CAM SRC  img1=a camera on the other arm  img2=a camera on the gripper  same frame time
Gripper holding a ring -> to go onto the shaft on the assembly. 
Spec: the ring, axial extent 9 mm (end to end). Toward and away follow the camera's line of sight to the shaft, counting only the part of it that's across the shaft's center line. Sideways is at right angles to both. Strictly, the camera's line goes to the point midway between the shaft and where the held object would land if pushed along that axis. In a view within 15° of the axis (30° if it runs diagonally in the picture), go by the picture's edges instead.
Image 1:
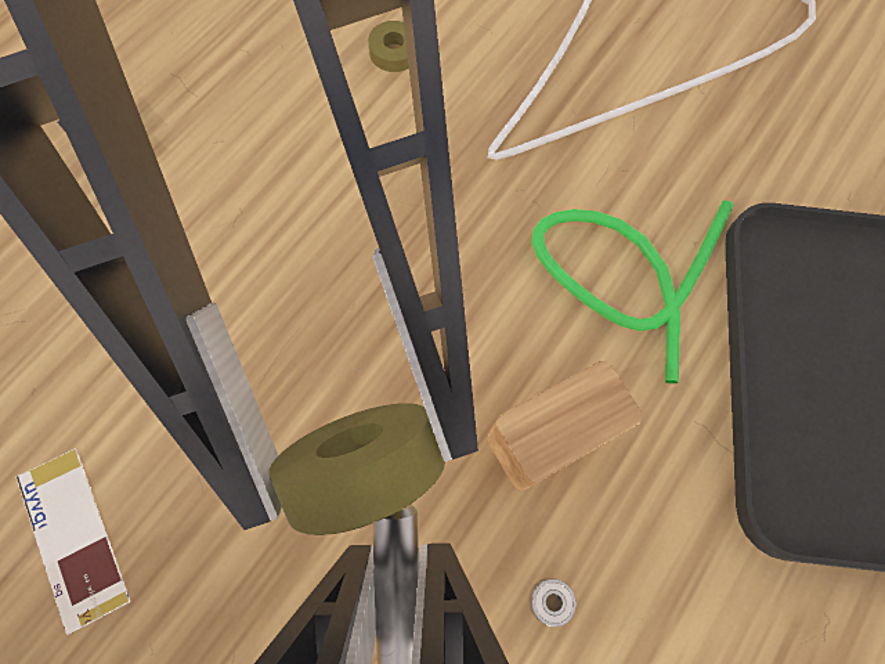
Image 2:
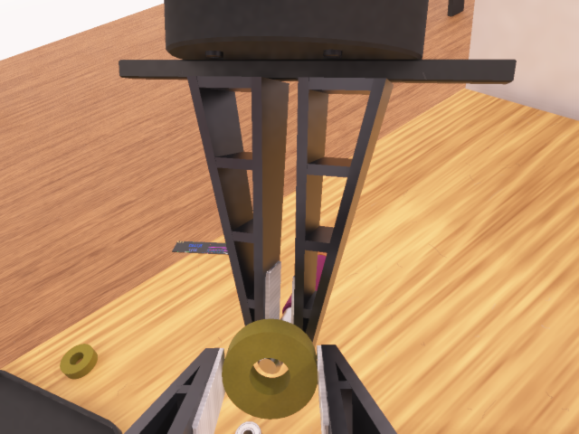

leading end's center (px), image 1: (367, 487)
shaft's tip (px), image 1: (394, 505)
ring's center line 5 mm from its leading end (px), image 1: (357, 461)
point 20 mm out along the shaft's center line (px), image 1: (391, 397)
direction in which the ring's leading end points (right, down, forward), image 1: [0.31, 0.93, 0.21]
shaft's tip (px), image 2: (267, 366)
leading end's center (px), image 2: (271, 360)
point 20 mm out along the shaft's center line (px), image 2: (243, 411)
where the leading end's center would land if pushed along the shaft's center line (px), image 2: (277, 348)
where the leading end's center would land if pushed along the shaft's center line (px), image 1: (368, 521)
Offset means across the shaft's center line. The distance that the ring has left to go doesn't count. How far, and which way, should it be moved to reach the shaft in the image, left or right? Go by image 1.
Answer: 4.7 mm right
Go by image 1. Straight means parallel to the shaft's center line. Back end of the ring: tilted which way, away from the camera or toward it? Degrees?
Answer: Toward the camera, 8°
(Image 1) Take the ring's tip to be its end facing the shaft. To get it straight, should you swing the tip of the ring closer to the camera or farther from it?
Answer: closer
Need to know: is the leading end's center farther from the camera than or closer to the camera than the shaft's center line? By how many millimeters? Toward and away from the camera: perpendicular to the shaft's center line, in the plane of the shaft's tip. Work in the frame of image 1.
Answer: 7.8 mm closer
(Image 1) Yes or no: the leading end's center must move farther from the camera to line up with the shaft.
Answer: yes
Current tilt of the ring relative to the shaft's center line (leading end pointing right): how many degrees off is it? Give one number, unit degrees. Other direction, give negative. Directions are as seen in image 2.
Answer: -11
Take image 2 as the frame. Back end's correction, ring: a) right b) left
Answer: b
